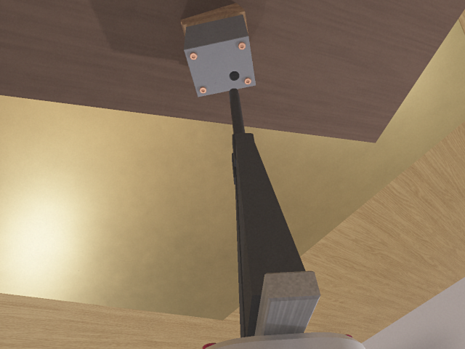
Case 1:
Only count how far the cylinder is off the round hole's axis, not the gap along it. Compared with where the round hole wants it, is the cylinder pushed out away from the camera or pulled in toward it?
Pulled in
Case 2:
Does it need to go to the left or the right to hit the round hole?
right
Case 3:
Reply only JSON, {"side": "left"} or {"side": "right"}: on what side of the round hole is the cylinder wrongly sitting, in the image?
{"side": "left"}
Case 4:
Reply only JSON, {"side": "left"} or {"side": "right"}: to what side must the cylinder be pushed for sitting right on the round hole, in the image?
{"side": "right"}
